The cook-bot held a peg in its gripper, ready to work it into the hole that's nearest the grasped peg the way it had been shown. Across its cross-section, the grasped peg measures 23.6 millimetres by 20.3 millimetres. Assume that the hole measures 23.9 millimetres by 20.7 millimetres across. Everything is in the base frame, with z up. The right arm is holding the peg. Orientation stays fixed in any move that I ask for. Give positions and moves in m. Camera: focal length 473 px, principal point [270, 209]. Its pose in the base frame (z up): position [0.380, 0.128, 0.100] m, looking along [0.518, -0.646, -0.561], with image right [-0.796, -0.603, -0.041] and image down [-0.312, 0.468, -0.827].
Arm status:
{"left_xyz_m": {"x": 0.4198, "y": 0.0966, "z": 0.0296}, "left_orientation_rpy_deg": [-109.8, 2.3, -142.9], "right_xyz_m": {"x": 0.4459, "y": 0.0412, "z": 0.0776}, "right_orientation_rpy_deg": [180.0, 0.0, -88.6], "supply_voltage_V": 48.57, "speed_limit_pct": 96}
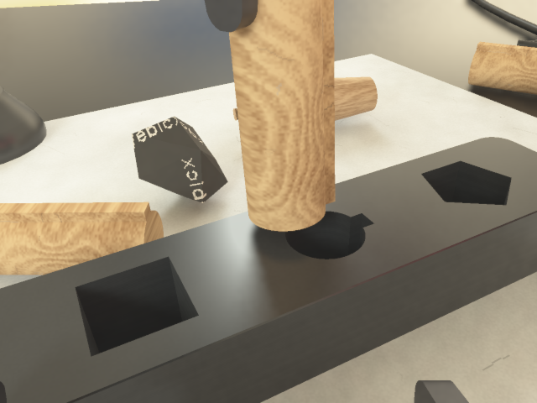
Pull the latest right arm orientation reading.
[180.0, 0.0, -88.6]
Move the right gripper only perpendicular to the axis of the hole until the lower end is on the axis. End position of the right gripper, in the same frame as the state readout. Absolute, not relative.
{"x": 0.4351, "y": 0.0394, "z": 0.0776}
